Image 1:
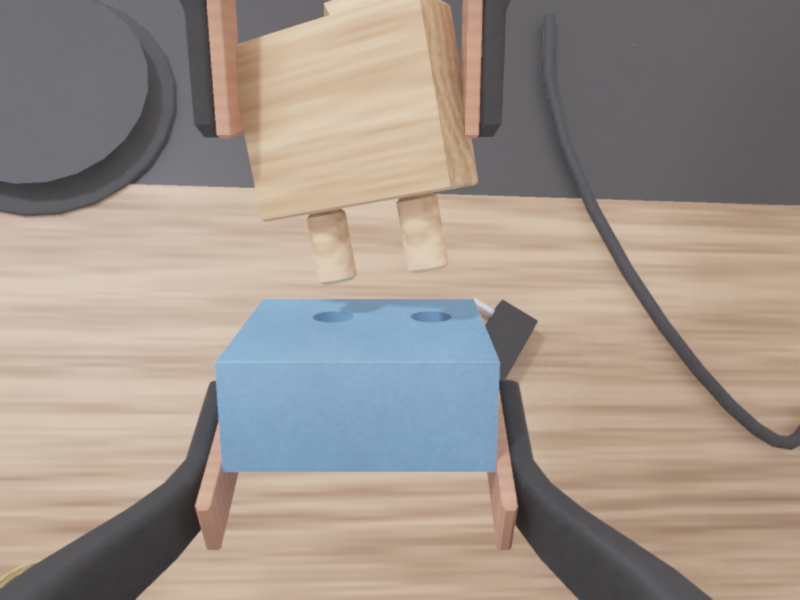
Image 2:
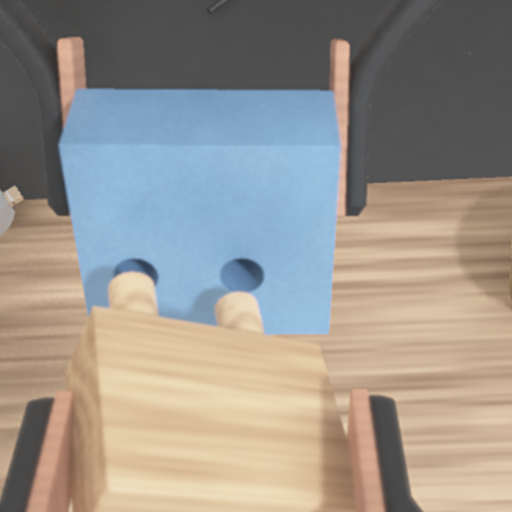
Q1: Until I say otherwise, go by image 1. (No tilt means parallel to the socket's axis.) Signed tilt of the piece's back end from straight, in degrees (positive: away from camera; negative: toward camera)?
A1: +6.5°
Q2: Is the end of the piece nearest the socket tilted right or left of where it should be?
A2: right
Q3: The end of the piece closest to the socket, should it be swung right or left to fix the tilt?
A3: It should be swung left.
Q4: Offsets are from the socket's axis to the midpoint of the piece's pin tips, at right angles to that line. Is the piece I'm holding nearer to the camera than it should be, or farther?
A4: It's nearer than it should be.
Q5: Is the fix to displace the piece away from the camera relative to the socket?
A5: Yes
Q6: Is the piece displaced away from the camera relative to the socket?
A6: No
